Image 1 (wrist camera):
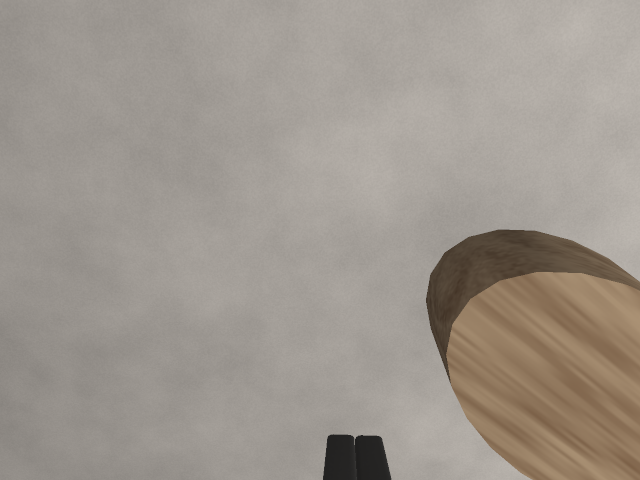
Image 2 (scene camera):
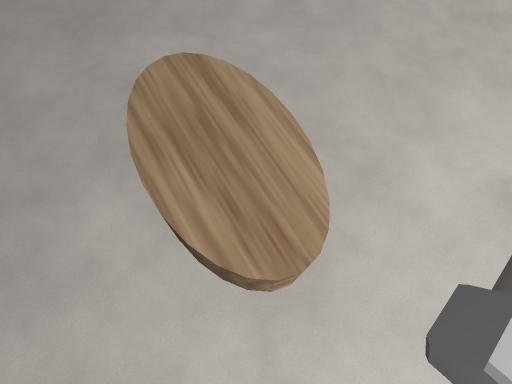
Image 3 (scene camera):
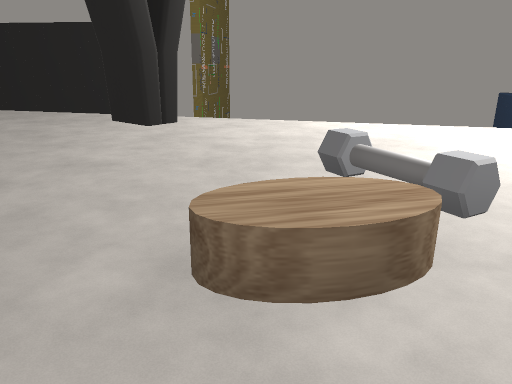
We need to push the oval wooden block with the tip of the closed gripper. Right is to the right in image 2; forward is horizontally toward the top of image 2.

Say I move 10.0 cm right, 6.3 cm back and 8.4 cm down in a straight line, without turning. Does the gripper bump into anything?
Yes
